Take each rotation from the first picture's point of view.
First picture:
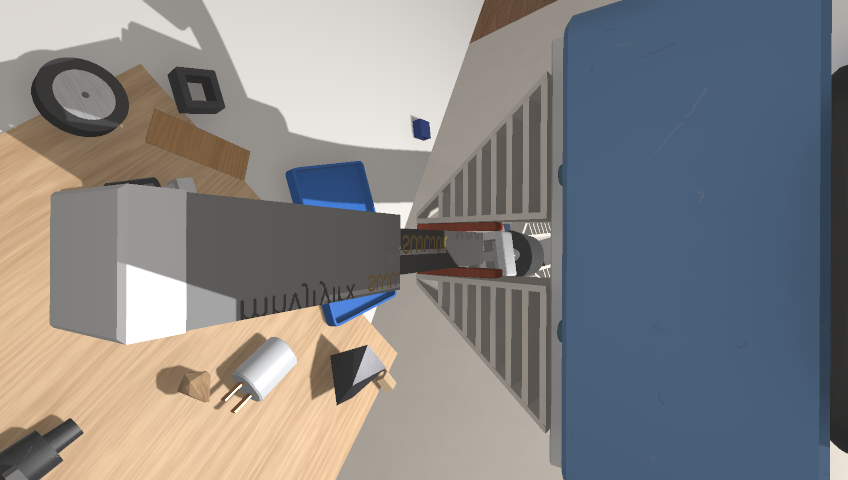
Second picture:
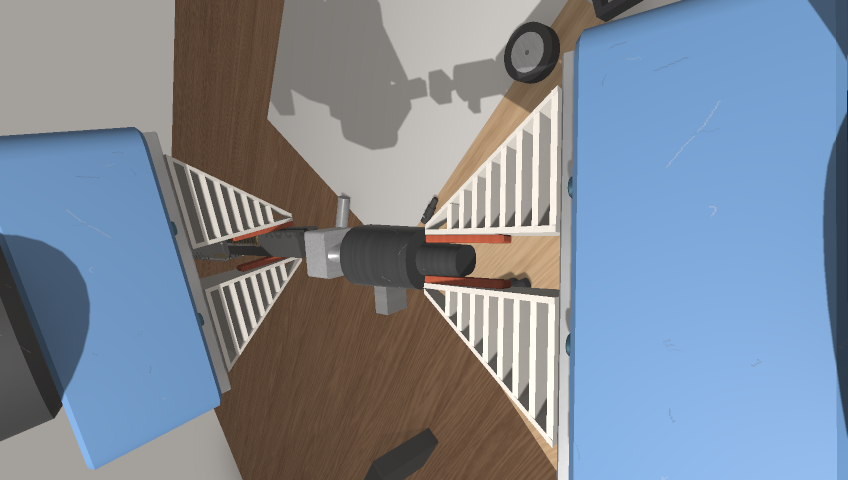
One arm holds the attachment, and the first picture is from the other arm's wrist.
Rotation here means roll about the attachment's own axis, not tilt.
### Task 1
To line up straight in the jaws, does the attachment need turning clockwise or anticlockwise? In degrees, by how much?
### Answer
9 degrees anticlockwise
